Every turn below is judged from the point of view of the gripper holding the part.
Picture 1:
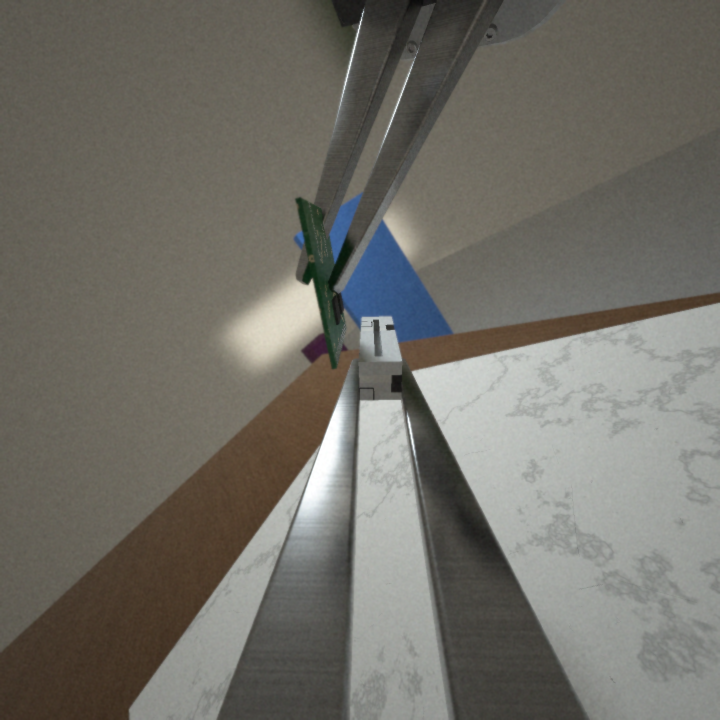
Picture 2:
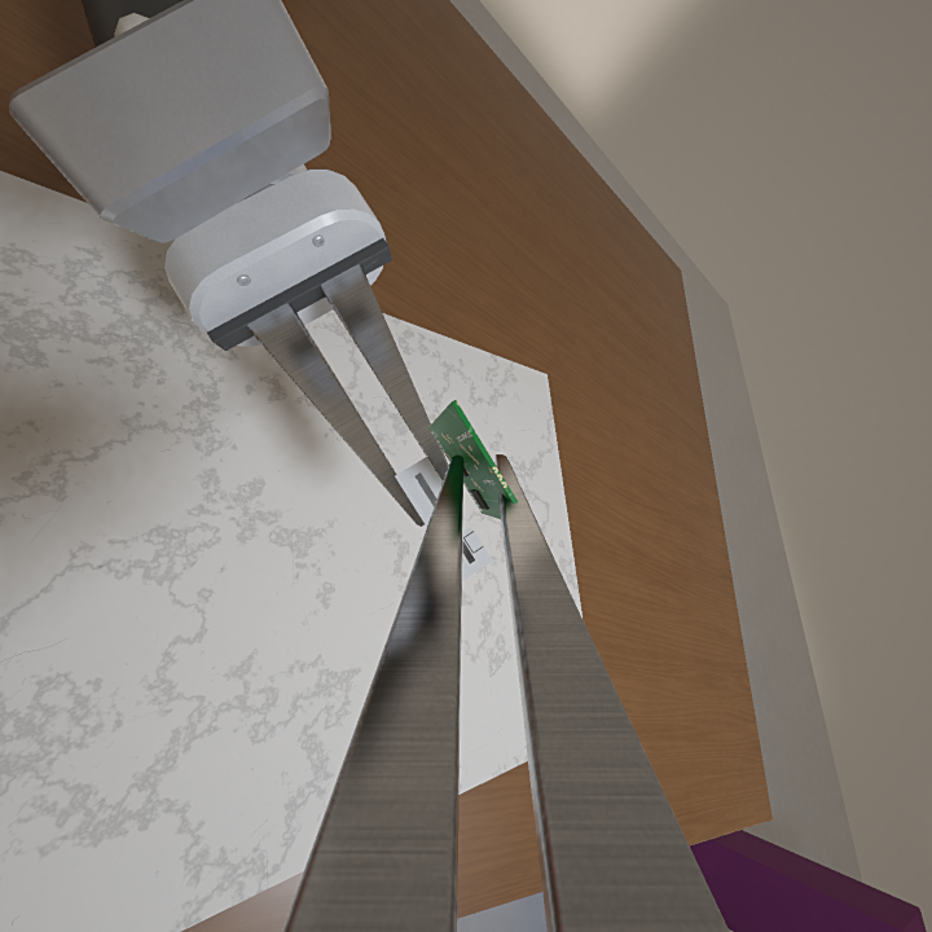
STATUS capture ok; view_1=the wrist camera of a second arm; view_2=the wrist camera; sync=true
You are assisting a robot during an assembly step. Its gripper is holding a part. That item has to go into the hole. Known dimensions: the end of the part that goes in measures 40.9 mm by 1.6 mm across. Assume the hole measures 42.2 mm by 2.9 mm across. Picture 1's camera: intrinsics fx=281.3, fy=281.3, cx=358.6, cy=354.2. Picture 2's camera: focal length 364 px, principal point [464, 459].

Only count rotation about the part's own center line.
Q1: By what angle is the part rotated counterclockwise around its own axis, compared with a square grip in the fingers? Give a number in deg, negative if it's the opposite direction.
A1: 32
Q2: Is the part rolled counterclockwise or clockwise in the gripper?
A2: counterclockwise
